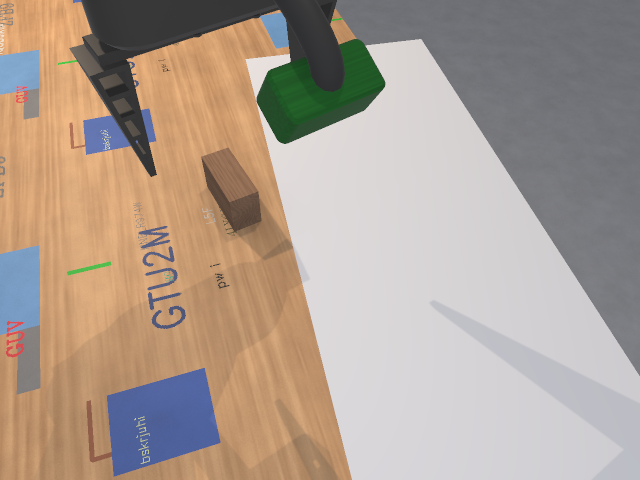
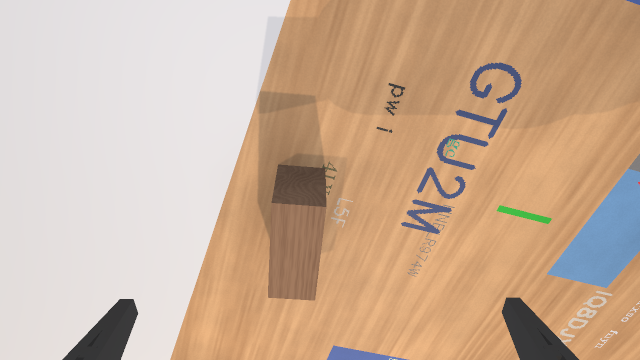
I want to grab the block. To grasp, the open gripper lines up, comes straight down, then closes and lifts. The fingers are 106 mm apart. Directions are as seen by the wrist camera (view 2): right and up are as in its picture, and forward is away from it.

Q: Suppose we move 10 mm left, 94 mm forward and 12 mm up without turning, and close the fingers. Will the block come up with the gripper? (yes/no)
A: yes

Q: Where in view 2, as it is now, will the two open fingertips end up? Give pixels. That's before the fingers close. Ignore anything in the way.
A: (195, 228) and (403, 227)
